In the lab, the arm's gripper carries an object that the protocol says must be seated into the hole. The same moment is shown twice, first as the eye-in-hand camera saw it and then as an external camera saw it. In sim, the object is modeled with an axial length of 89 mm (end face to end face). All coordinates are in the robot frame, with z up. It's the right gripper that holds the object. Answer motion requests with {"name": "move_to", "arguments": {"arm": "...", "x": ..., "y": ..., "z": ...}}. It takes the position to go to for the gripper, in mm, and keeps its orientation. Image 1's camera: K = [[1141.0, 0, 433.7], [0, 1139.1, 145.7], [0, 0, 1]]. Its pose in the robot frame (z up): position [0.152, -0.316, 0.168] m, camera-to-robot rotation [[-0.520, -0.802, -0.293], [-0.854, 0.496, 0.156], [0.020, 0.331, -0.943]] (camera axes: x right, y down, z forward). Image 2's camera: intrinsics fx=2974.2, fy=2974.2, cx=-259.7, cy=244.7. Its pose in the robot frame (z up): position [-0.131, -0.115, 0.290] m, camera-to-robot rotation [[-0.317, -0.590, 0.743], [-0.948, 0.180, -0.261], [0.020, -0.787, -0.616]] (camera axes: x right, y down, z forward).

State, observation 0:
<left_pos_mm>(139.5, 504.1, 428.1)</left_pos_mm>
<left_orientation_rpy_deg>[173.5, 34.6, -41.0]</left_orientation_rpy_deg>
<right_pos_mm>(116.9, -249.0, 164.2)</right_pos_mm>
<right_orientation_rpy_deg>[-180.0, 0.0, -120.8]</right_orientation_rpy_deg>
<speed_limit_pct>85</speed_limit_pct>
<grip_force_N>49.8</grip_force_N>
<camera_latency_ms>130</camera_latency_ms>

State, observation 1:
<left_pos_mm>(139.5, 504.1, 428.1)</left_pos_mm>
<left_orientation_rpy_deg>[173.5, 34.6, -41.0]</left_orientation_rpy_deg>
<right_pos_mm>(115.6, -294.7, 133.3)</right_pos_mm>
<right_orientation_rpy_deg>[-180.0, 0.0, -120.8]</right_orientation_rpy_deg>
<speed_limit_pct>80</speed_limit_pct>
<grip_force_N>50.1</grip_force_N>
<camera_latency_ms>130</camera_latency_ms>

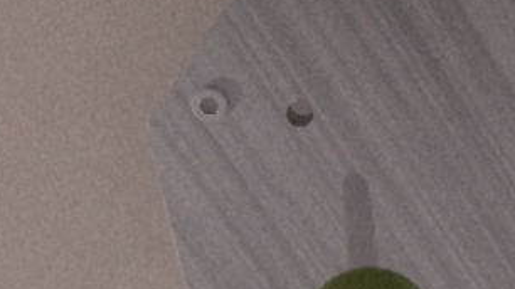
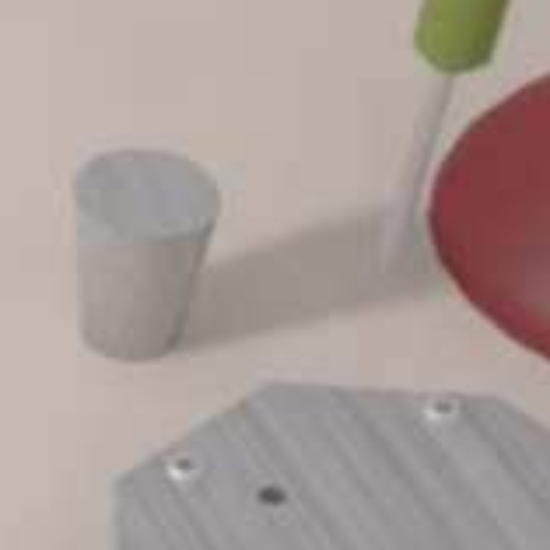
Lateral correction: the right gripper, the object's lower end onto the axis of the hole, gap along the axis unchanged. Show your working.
Now at (115.6, -294.7, 133.3)
Move by (0.2, 10.4, 0.0)
x: 115.6 + 0.2 = 115.8
y: -294.7 + 10.4 = -284.3
z: 133.3 + 0.0 = 133.3
Answer: {"name": "move_to", "arguments": {"arm": "right", "x": 115.8, "y": -284.3, "z": 133.3}}
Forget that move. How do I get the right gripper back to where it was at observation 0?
{"name": "move_to", "arguments": {"arm": "right", "x": 116.9, "y": -249.0, "z": 164.2}}
